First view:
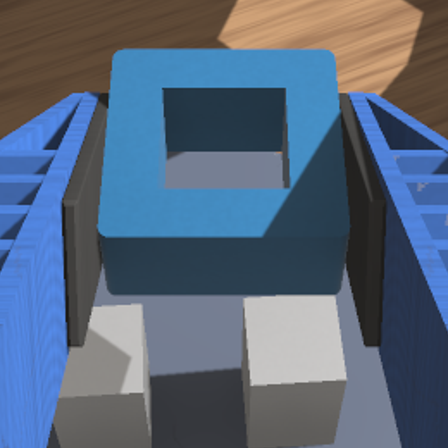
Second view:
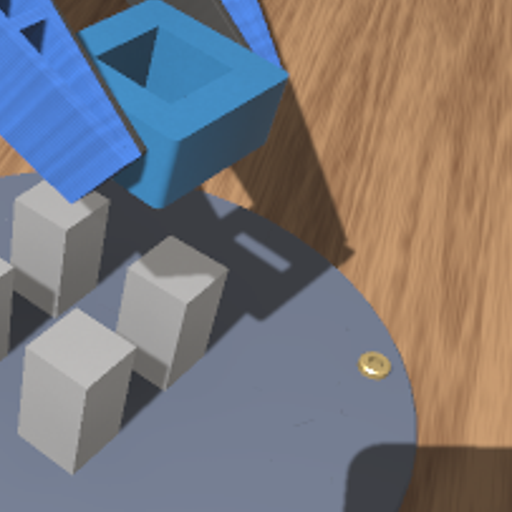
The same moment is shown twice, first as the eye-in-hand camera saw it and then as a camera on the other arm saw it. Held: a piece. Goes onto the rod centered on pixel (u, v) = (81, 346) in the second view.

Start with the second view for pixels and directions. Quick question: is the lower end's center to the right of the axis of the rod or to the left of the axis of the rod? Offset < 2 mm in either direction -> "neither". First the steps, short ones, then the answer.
Lower end at (148, 132), rod at (81, 346)
Gap along the axis ≈ 40.6 mm
Pushed straight on, it lands at (115, 315)
Its miss has a component of 28.5 px to the right
Scale that way ≈ 5.53 px/mm
Offset = 28.5 / 5.53 = 5.2 mm
Final answer: Right
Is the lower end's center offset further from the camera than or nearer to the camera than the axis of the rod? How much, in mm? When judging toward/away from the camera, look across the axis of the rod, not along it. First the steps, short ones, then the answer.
The second view: lower end at (148, 132), rod at (81, 346)
The first view: lower end at (224, 199), rod at (293, 337)
Let g be the gap along the axis, d the offset away from the second view's camera, and s the offset to the right in the second view
s ≈ 5.2 mm
In the second view it looks 34.6 mm out along the axis: 0.69 g + 0.73 d - 0.02 s = 34.6
In the first view it looks 15.2 mm out along the axis: 0.43 g - 0.63 d + 0.65 s = 15.2
Solving: g = 40.7 mm, d = 9.0 mm
Final answer: 9.0 mm further
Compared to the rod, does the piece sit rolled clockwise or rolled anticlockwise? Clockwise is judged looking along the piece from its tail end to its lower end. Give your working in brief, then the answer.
Across its lower end, its midline runs from (85, 91) to (216, 176)
Matched to the rod, that would run from (82, 93) to (219, 173)
So it's rolled about 4° clockwise
Final answer: Clockwise
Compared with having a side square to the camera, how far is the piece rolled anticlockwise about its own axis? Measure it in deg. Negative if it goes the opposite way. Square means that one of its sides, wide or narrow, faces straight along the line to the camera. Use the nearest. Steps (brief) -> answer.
Across its lower end, its midline runs from (85, 91) to (216, 176)
Square to the camera, that would run from (63, 114) to (234, 150)
So it's rolled about 33° clockwise
Final answer: -33
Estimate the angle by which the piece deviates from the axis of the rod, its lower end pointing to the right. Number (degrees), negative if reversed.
-2
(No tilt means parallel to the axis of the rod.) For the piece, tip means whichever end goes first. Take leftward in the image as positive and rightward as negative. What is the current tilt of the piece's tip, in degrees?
2°
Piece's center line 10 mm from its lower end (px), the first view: (223, 149)
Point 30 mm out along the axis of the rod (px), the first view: (304, 235)
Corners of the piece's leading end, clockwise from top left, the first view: (120, 113), (327, 113), (342, 297), (105, 297)
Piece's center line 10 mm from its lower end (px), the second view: (161, 77)
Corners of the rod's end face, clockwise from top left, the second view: (25, 346), (76, 307), (136, 346), (86, 389)
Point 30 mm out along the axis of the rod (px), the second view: (100, 217)
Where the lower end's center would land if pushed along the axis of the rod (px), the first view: (224, 345)
